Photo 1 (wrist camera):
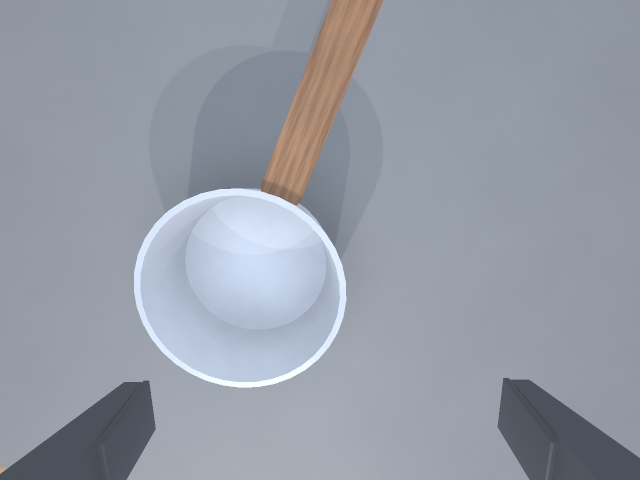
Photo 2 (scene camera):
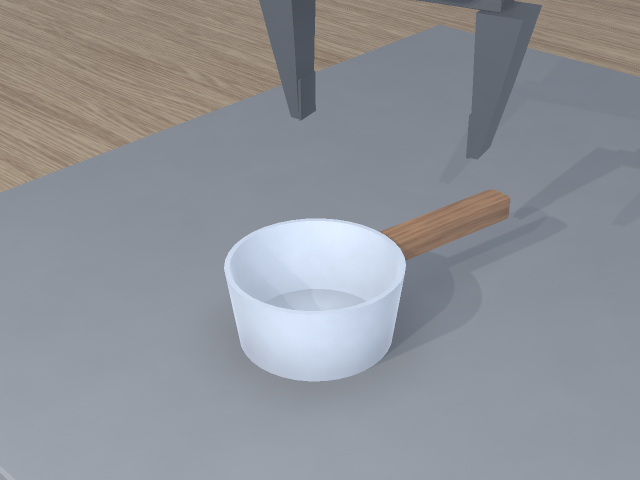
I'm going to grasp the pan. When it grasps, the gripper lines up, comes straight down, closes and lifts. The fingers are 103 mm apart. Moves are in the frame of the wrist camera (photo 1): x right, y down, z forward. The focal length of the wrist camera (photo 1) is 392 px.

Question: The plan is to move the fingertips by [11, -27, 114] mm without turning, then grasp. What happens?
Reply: It's held firmly, and lifts cleanly.
